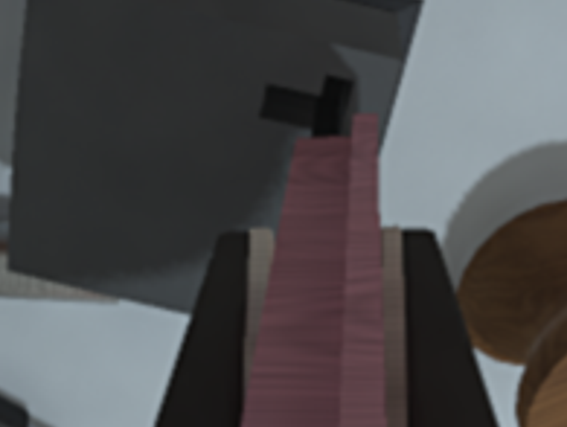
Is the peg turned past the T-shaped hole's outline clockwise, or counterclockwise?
counterclockwise

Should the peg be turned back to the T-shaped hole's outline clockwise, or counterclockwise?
clockwise

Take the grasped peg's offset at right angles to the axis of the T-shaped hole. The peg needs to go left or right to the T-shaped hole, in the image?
Left

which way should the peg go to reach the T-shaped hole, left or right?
left

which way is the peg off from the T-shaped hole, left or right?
right

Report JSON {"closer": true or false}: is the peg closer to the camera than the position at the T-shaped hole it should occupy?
{"closer": false}

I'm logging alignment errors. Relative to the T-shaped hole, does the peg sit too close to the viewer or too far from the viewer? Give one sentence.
It sits too far from the viewer.
